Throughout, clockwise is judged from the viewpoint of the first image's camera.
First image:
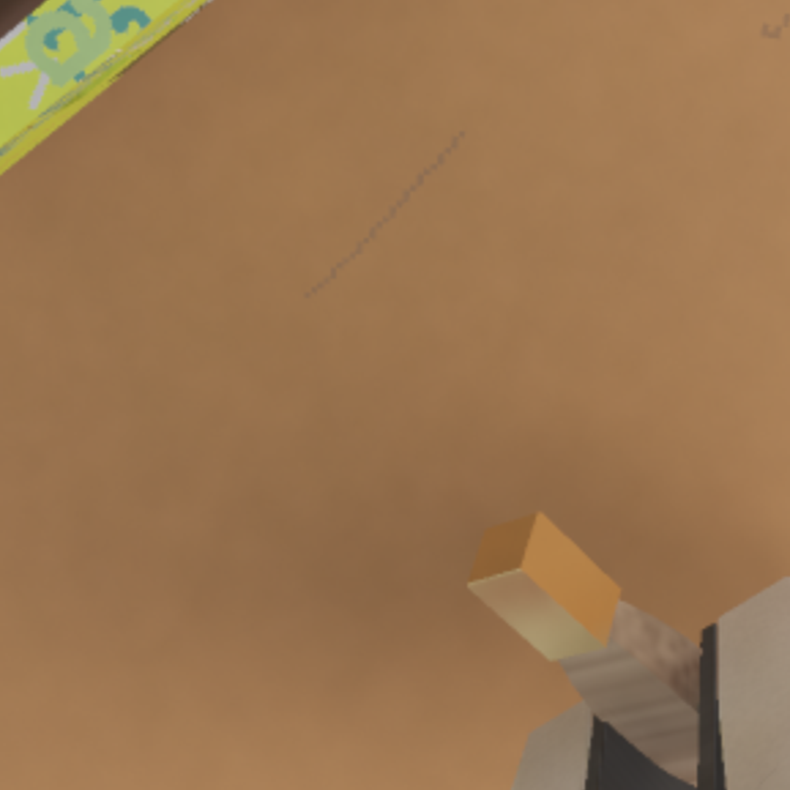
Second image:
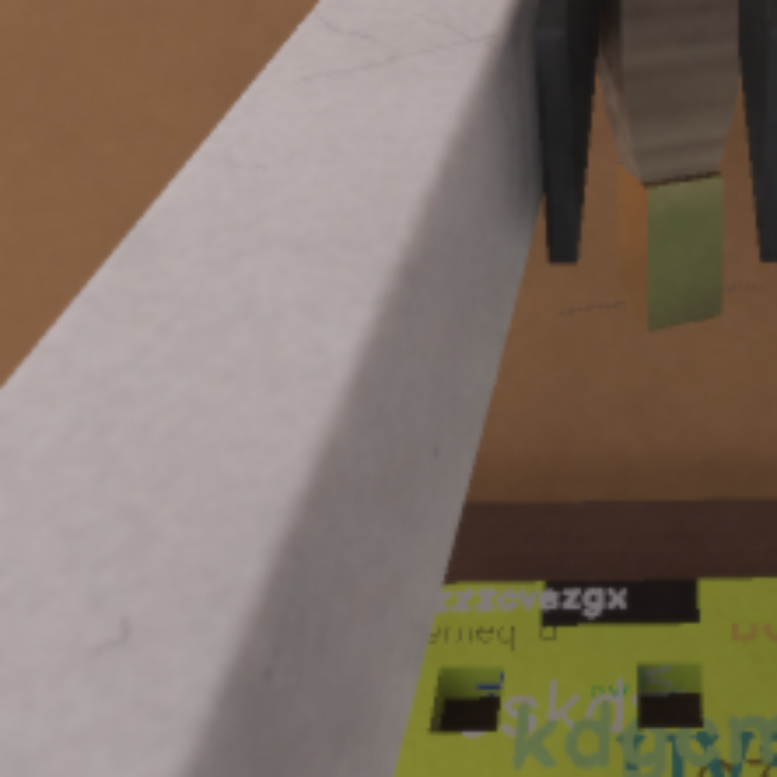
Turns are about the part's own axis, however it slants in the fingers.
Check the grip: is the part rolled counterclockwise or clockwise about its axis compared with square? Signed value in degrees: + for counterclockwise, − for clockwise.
-23
